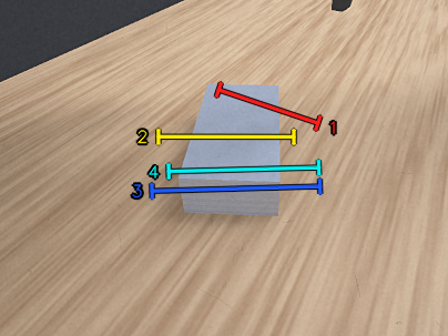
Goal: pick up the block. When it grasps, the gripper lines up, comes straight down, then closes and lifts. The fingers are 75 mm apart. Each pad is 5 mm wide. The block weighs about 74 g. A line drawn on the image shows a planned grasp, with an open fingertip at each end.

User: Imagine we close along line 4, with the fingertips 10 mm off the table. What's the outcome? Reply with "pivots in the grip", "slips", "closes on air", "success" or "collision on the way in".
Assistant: success
